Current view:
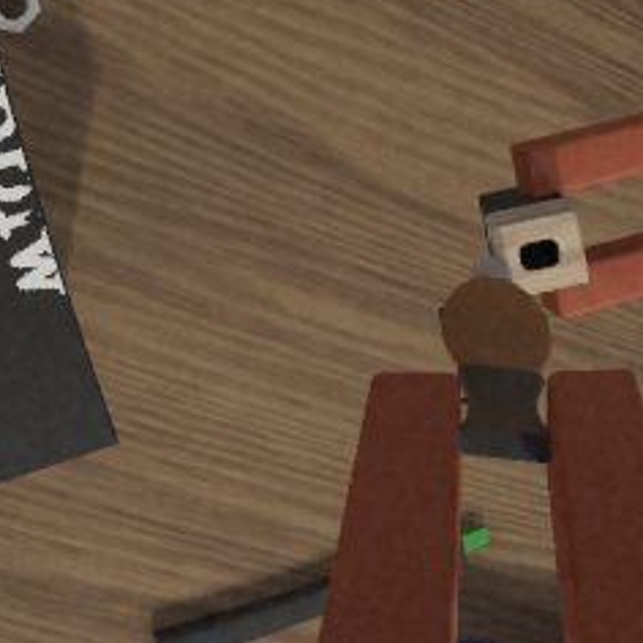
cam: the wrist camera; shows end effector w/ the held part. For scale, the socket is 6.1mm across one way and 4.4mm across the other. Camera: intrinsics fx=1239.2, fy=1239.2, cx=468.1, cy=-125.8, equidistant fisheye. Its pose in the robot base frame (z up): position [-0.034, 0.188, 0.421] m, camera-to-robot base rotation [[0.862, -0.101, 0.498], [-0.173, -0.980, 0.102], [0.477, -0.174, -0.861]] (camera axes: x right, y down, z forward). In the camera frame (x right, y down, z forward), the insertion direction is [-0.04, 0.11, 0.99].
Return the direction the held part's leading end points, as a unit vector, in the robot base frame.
[0.49, 0.01, -0.87]
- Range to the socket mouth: 18.8 cm
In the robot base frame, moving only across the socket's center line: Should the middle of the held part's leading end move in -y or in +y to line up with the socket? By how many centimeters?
+y, 0.06 cm
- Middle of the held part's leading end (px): (491, 269)
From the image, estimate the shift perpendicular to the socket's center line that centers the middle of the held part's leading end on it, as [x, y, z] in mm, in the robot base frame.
[6.7, 0.6, 3.4]
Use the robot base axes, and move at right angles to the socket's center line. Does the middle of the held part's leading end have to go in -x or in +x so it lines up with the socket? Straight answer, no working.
+x
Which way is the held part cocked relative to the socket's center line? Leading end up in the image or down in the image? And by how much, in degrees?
Up, 1 degree
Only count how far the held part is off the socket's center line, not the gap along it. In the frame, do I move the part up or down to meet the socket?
up
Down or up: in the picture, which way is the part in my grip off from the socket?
down
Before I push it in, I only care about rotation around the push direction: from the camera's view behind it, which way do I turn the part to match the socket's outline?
Counterclockwise
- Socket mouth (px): (539, 255)
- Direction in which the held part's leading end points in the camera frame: [0.00, 0.10, 1.00]
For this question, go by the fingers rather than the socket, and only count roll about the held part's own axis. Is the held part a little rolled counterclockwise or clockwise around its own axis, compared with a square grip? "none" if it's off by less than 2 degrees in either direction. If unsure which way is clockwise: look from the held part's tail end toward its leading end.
Clockwise
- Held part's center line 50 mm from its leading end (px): (499, 366)
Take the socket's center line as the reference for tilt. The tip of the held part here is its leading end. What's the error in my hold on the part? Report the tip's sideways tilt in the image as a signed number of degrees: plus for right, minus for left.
2°
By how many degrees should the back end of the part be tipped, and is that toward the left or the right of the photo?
2°, toward the right.
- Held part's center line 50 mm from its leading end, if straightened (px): (518, 360)
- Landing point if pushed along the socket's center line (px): (491, 268)
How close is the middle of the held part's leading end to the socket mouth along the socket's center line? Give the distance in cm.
Unclear from nearly end-on: probably 0.00 to 1.70 cm. A side view would help.
